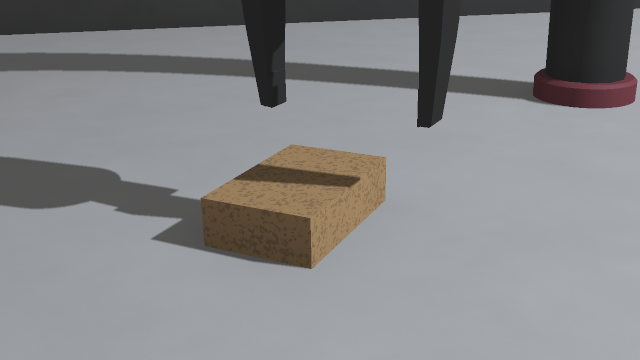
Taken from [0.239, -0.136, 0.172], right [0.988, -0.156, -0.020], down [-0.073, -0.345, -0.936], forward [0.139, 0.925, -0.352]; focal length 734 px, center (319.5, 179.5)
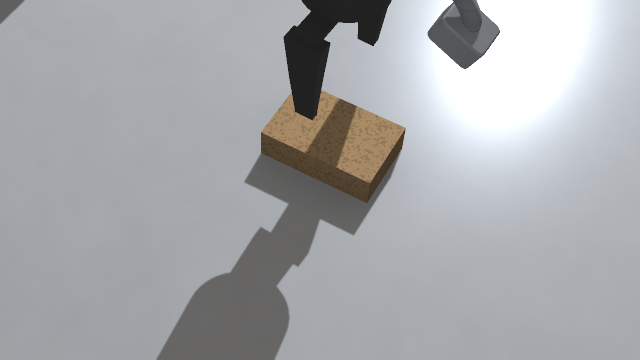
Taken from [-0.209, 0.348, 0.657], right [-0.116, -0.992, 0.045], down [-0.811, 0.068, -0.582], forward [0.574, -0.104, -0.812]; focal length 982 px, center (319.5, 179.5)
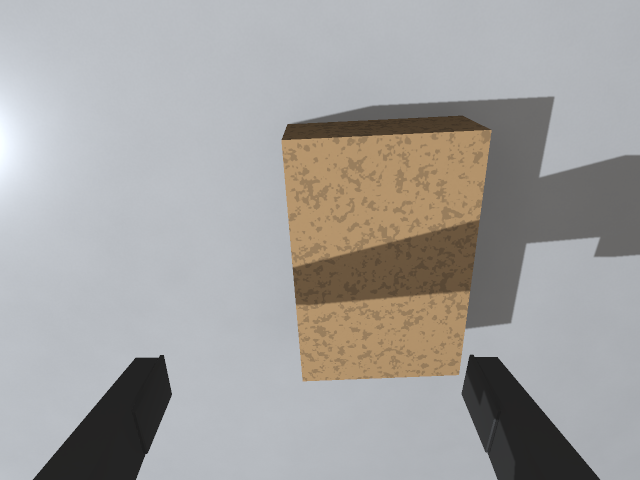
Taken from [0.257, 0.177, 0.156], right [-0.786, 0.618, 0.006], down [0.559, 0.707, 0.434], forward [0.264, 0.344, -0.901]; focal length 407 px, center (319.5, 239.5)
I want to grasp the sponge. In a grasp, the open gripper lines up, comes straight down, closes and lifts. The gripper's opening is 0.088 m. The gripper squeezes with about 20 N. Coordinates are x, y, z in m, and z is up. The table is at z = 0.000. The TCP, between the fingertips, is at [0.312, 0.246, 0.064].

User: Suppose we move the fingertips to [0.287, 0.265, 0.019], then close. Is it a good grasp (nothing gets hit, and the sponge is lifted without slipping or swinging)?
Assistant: Yes.

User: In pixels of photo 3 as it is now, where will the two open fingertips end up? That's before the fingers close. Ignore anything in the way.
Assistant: [285, 291] and [507, 291]

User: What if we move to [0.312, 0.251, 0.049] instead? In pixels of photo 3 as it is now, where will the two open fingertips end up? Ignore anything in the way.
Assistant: [195, 351] and [458, 350]

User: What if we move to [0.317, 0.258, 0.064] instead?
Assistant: [186, 405] and [470, 404]
